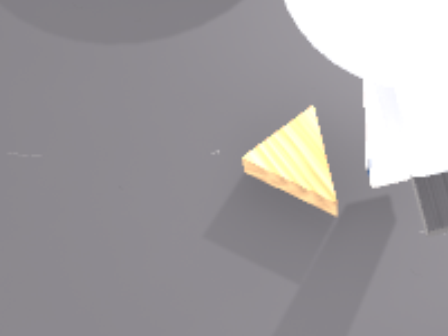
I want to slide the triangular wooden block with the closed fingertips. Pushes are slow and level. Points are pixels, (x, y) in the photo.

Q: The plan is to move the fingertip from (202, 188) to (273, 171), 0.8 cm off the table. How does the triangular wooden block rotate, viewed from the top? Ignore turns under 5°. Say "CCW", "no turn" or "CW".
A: CW
